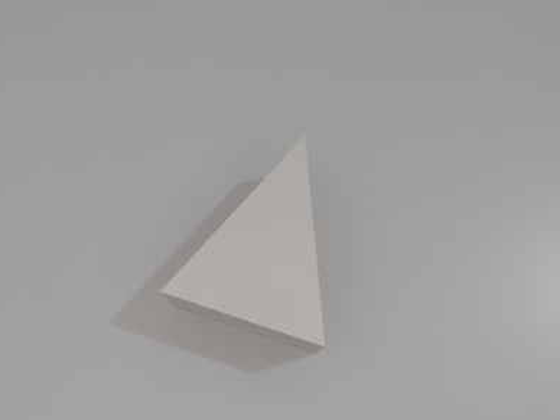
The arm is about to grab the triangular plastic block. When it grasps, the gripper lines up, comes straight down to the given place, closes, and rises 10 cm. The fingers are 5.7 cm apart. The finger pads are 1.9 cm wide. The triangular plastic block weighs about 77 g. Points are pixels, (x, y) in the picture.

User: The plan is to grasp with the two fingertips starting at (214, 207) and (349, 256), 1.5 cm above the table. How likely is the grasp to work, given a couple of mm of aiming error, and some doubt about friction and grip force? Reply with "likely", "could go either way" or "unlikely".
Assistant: likely
